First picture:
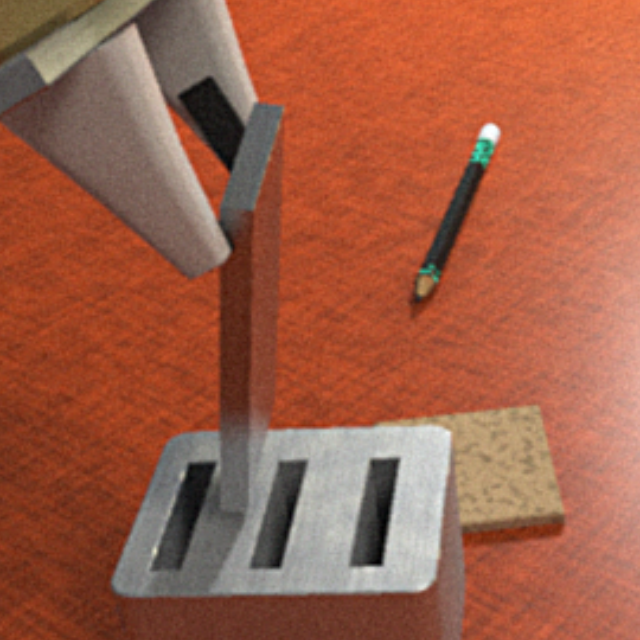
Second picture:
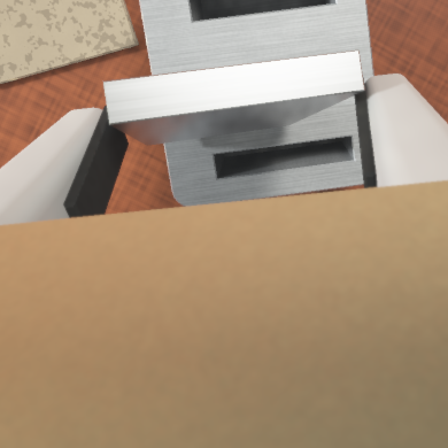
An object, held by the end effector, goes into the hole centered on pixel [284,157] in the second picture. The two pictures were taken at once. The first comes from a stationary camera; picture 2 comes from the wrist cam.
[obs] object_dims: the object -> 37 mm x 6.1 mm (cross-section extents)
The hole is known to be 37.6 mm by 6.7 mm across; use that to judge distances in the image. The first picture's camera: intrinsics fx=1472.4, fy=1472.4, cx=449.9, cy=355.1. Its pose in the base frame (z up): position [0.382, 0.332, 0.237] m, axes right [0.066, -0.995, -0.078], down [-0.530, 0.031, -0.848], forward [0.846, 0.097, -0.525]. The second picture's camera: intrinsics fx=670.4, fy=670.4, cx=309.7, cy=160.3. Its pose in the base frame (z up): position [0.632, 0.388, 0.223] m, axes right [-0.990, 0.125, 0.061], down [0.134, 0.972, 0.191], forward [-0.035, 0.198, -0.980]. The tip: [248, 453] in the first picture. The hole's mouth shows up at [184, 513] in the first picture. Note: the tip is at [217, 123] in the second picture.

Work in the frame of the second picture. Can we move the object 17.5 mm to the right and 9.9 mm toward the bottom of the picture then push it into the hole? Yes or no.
No. Tilt the object's rear end 7 degrees to the left and 12 degrees toward the bottom of the picture, pivoting on its tip. Then make that move, and guide it straight in.

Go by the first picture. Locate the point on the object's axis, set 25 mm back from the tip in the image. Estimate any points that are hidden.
[250, 370]

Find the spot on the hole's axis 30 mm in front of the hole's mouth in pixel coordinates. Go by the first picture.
[159, 399]

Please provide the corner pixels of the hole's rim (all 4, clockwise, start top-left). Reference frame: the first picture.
[187, 462], [216, 462], [180, 569], [148, 569]

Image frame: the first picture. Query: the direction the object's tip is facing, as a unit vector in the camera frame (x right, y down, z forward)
[-0.10, 0.76, 0.65]

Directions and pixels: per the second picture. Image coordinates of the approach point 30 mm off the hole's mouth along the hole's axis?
[287, 182]

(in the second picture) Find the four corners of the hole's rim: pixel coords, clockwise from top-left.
[213, 154], [351, 136], [354, 160], [217, 178]

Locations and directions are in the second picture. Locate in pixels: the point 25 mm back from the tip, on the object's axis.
[221, 116]

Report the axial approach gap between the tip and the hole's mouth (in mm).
4.2

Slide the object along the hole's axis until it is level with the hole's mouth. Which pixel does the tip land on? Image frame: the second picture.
[218, 121]

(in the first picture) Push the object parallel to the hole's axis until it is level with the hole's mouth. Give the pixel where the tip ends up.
[251, 468]
